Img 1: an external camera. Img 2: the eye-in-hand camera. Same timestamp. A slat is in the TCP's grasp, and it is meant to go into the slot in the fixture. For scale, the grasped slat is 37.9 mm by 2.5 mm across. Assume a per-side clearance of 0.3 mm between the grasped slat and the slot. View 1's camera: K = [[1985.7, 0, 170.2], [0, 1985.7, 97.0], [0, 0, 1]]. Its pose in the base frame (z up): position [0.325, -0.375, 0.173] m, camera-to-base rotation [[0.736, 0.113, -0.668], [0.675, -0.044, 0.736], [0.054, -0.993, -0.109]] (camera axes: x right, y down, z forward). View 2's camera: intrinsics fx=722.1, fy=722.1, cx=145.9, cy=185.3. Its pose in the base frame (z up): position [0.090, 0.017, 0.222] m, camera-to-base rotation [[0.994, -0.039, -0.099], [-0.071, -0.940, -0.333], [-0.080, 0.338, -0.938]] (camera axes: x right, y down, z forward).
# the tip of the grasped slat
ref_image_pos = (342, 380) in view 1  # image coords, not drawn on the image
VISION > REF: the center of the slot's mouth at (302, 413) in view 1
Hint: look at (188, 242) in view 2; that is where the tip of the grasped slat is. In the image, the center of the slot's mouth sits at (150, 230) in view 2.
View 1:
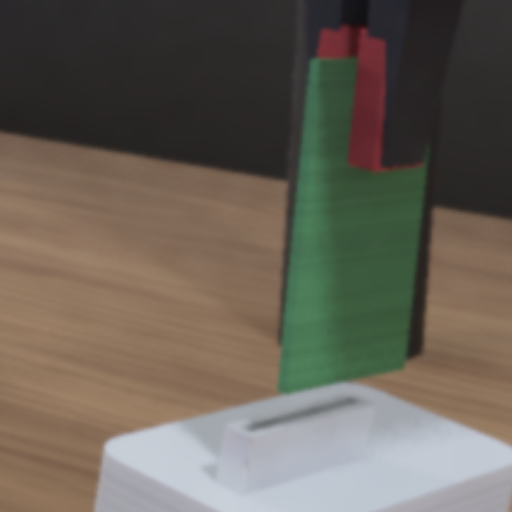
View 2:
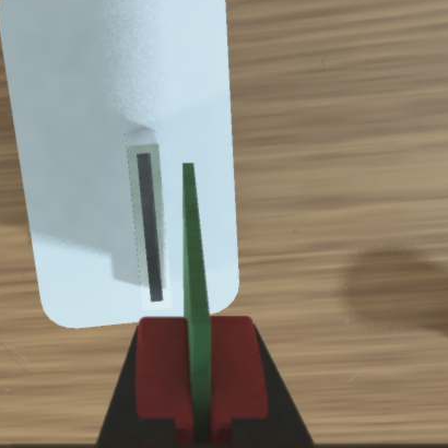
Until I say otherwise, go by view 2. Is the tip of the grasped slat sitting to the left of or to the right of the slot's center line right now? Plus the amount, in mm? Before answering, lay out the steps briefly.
Tip at (188, 242), slot at (150, 230)
Gap along the axis ≈ 10.2 mm
Pushed straight in, it lands at (183, 225)
Its miss has a component of 33.6 px to the right
Scale that way ≈ 4.17 px/mm
Offset = 33.6 / 4.17 = 8.1 mm
Answer: right, 8.1 mm

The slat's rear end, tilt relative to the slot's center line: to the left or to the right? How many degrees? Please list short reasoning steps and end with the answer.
Tip at (188, 242)
50 mm back along its center line: (196, 370)
If it were straight, that would be at (222, 367)
The difference has a component of 25.7 px to the left
At about 6.21 px/mm, that's 25.7 / 6.21 = 4.1 mm
Its rear end leans asin(4.1 / 50) = 5° that way, so its tip points to the right
Answer: left, 5°

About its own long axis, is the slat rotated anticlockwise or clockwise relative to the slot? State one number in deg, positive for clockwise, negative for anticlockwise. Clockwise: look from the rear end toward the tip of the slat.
4

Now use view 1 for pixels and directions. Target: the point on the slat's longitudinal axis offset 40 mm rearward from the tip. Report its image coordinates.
(362, 191)

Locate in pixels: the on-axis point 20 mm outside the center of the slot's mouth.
(318, 324)

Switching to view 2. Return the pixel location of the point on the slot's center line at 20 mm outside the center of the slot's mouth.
(155, 266)

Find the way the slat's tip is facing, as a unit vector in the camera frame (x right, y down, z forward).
[0.03, -0.34, 0.94]

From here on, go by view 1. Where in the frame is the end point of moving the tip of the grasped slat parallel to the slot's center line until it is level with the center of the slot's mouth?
(334, 426)

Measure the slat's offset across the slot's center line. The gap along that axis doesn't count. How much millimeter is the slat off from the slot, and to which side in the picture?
6.9 mm to the right

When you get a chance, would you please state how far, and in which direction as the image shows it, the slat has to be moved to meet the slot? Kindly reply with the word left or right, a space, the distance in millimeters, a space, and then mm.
left 6.9 mm
